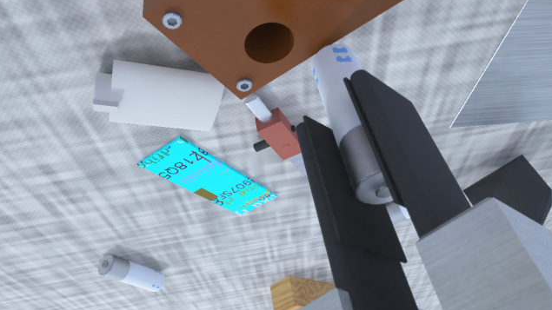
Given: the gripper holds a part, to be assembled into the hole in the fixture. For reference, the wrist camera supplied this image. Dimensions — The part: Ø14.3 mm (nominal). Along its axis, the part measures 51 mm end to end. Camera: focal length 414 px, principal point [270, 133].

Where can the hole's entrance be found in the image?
[269, 43]
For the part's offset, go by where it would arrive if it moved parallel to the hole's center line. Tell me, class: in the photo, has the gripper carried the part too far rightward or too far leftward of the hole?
It has carried it too far rightward.
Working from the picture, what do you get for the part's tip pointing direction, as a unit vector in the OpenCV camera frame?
[-0.14, -0.71, 0.69]
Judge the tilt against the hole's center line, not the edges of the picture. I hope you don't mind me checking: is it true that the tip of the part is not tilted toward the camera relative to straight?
Yes
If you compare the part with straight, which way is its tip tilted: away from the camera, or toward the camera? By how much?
Away from the camera, 4.7 degrees
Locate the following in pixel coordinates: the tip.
[333, 62]
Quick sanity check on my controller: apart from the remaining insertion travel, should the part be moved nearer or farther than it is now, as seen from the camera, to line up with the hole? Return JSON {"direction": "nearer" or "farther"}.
{"direction": "nearer"}
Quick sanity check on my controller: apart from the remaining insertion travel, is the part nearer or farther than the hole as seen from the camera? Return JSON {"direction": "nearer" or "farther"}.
{"direction": "farther"}
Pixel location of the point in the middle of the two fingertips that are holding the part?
[352, 114]
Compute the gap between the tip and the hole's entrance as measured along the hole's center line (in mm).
1.8 mm
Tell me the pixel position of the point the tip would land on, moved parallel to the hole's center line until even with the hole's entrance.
[331, 58]
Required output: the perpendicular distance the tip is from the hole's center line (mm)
21.8 mm
